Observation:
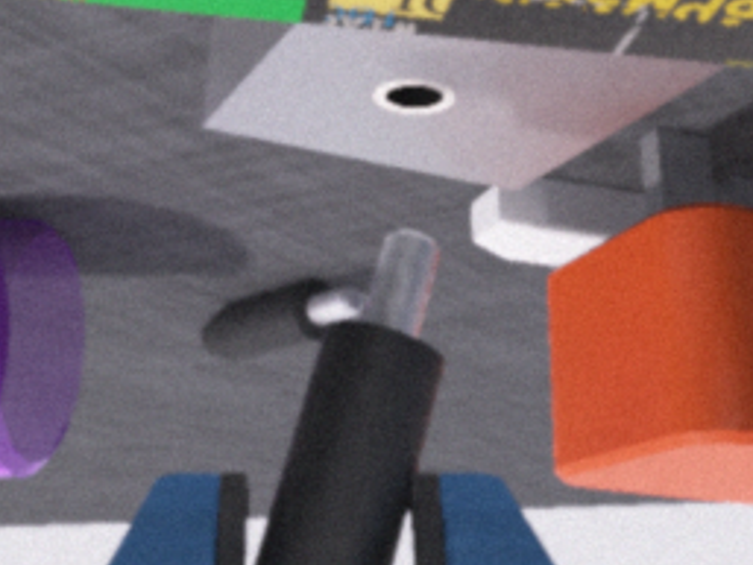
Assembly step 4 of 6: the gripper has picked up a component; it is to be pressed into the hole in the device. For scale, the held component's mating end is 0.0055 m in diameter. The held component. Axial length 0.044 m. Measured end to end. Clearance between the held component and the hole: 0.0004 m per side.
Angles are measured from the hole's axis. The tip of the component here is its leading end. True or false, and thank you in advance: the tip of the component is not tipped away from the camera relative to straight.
False

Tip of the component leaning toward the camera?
No

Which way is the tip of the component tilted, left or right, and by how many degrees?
Right, 14 degrees
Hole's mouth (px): [414, 96]
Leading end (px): [415, 238]
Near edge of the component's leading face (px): [415, 231]
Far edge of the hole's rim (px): [414, 108]
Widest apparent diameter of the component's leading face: 39 px
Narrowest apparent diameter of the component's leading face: 14 px
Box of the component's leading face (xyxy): [396, 229, 434, 247]
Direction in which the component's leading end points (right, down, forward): [0.30, -0.82, 0.49]
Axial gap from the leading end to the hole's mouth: 15.6 mm
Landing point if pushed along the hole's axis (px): [416, 93]
